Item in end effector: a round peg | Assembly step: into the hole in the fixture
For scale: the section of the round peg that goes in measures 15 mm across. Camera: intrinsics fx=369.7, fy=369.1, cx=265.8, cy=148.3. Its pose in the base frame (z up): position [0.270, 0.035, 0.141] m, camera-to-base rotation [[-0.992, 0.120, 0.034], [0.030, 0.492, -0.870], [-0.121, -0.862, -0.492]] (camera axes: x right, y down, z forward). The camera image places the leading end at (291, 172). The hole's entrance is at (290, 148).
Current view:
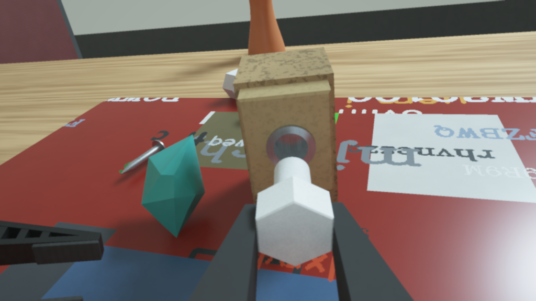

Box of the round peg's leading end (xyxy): [274, 157, 309, 186]
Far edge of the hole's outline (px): (291, 163)
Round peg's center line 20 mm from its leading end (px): (293, 201)
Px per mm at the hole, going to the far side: 1.9
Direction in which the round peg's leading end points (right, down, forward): [0.03, -0.50, 0.87]
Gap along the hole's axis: 16 mm
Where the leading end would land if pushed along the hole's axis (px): (291, 153)
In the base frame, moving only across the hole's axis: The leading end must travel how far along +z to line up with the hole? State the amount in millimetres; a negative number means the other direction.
2
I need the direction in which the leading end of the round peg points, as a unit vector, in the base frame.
[-0.06, -1.00, 0.00]
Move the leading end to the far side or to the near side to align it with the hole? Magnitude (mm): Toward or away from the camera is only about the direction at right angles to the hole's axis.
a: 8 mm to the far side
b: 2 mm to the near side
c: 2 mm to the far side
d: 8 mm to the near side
b
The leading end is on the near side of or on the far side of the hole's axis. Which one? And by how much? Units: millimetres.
Far side, 2 mm
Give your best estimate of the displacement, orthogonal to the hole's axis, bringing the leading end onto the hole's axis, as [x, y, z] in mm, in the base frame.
[-0.2, 0.0, 2.4]
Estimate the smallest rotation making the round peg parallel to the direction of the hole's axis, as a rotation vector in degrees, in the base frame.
[0, 0, 0]
